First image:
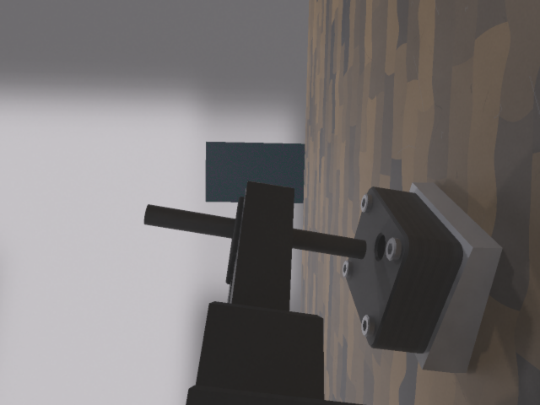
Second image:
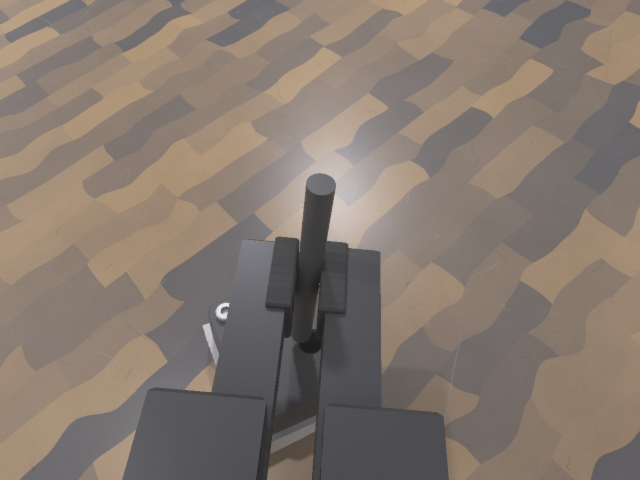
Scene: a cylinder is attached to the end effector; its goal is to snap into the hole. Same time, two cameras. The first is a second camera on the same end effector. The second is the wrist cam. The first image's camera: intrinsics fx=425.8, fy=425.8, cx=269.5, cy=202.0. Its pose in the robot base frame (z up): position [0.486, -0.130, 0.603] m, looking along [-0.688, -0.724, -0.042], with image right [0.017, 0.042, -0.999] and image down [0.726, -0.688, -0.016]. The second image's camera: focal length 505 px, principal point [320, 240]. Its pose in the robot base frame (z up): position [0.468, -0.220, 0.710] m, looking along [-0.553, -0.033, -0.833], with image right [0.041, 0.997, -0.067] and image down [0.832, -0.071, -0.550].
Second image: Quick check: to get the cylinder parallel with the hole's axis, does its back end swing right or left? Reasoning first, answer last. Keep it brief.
Tip at [301, 333]
50 mm back along its center line: [314, 230]
If it were straight, that would be at [307, 231]
The difference has a component of 6.8 px right
At about 4.54 px/mm, that's 6.8 / 4.54 = 1.5 mm
Its back end leans asin(1.5 / 50) = 2° that way, so its tip points left
Answer: Left
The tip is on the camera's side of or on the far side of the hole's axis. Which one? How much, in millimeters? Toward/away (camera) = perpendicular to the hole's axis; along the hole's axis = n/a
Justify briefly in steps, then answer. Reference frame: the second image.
The second image: tip at [301, 333], hole at [310, 341]
The first image: tip at [362, 249], hole at [379, 246]
Let g be the gap along the axis, d the offset away from the second image's camera, and s the offset to the right in the second image
s ≈ -3.1 mm
In the second image it looks 1.9 mm out along the axis: 0.43 g + 0.9 d + 0.02 s = 1.9
In the first image it looks 4.8 mm out along the axis: 0.94 g + 0.2 d - 0.29 s = 4.8
Solving: g = 4.1 mm, d = 0.2 mm
Answer: Far side, 0.2 mm
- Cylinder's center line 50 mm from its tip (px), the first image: [198, 222]
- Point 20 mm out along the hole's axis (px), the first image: [314, 237]
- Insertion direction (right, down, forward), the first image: [0.98, 0.14, 0.10]
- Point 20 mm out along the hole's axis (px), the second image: [314, 309]
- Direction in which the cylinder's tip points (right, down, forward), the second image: [-0.09, 0.60, 0.79]
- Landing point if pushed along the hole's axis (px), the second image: [300, 340]
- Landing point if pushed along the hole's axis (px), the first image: [375, 251]
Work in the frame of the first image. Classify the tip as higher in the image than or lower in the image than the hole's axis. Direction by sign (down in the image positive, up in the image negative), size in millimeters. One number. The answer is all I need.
1.5
